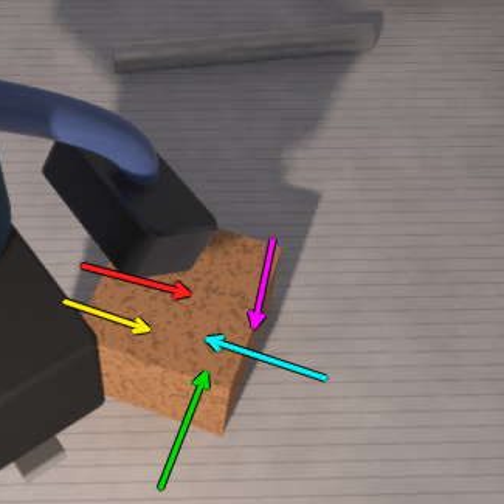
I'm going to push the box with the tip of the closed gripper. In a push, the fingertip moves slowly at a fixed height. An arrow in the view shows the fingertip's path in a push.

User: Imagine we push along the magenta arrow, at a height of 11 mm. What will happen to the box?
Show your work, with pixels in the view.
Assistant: The push goes from [272, 240] to [254, 326].
In the view, it goes mostly down.
The center of mass is at [180, 318]. Projected to the push's height, it's at [179, 333].
The push's line passes right of the center of mass.
Pushing down, right of the center of mass, turns it clockwise.
Answer: It slides, and turns clockwise by about 25° (seen from above).
